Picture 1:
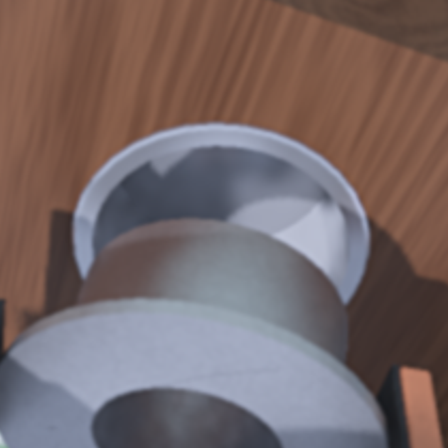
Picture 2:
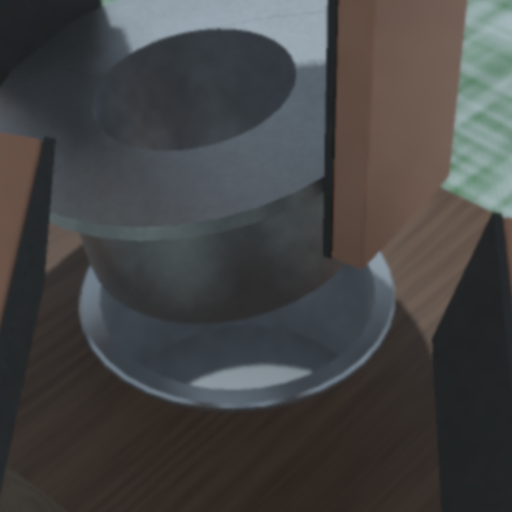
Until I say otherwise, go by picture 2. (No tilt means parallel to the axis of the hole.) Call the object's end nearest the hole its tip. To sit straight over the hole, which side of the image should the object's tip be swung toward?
Left

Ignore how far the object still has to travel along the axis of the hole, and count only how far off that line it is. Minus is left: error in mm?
-1 mm
